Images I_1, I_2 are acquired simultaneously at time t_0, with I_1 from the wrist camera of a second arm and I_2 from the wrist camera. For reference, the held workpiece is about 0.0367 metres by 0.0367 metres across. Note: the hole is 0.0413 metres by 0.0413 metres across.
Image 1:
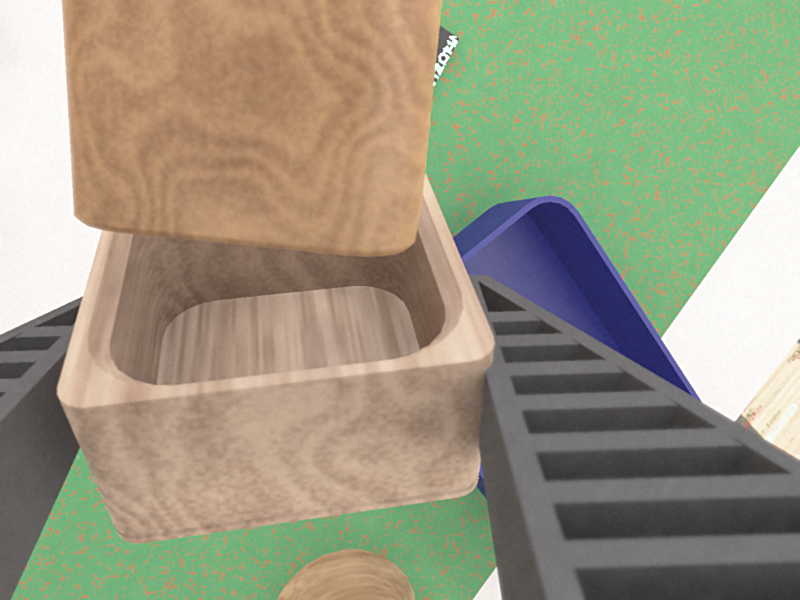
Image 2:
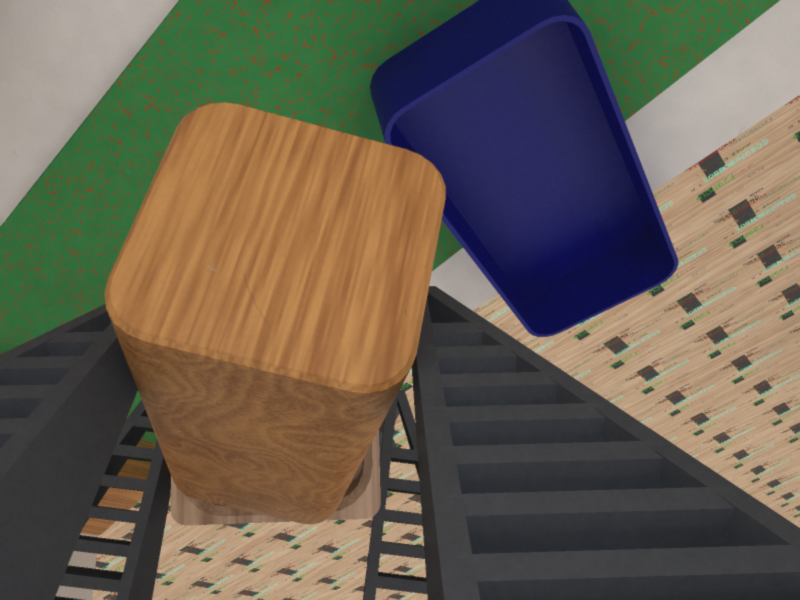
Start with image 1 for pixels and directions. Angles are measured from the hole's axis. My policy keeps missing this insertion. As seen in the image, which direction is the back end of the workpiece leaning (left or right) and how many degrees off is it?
Right, 8.9 degrees
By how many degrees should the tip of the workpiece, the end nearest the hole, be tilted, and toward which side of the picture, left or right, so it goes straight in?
8.9° to the right
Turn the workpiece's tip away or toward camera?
away
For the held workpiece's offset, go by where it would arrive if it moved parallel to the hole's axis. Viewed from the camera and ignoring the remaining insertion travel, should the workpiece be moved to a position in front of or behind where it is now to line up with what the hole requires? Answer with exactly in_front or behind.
behind
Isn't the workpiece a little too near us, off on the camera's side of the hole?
Yes
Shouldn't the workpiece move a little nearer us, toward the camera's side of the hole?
No
